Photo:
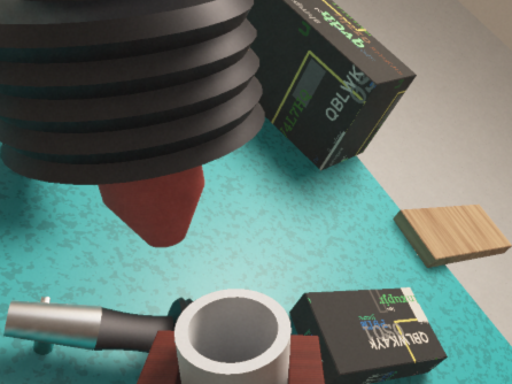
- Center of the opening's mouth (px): [233, 327]
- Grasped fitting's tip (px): [166, 236]
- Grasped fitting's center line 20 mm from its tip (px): [135, 112]
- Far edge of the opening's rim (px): [228, 297]
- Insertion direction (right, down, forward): [-0.07, 0.78, 0.62]
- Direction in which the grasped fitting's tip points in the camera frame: [0.04, 0.81, 0.58]
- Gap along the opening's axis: 15 mm
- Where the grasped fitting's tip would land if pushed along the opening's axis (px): [175, 304]
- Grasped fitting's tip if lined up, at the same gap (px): [230, 259]
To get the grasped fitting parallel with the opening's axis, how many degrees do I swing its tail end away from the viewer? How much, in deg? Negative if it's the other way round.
-4
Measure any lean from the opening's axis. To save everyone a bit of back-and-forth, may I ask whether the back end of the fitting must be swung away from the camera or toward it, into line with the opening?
Toward
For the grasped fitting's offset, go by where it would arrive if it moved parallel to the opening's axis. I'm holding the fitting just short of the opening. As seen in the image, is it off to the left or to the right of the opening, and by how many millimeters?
To the left, 9 mm
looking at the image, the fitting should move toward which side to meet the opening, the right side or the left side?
the right side
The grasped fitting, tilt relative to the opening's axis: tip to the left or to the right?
Right
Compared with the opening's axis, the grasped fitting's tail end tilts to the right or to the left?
Left
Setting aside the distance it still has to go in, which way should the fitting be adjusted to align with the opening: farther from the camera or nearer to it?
Nearer
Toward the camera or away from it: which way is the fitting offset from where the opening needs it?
Away
